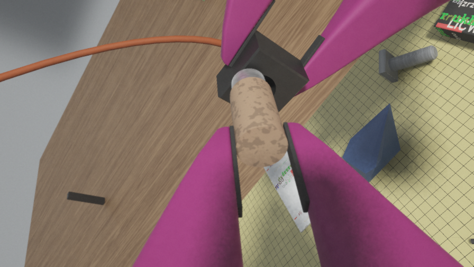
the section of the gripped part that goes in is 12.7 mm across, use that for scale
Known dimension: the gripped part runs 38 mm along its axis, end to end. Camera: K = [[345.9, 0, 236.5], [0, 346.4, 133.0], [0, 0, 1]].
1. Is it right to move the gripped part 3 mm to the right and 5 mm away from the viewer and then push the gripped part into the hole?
Not yet. Tilt the gripped part's rear end 5° away from the viewer, pivoting on its tip. Then make that move, and guide it straight in.

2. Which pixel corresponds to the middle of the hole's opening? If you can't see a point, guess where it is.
(258, 90)

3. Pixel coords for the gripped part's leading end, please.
(248, 83)

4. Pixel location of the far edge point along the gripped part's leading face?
(251, 97)

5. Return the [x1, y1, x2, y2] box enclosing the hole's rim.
[240, 74, 275, 104]

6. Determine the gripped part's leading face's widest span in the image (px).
33 px

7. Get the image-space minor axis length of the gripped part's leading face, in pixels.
29 px

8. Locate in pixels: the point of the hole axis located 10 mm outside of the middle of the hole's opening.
(261, 105)

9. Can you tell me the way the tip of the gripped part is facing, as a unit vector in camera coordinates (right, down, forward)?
[-0.08, -0.60, 0.80]

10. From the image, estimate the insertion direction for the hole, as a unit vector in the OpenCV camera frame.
[-0.09, -0.66, 0.75]

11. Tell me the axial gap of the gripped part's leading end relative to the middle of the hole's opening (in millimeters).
2 mm

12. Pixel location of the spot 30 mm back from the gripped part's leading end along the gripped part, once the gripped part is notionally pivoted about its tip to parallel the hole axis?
(259, 137)

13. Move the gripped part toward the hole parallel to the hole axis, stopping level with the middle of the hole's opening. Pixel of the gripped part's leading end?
(247, 80)
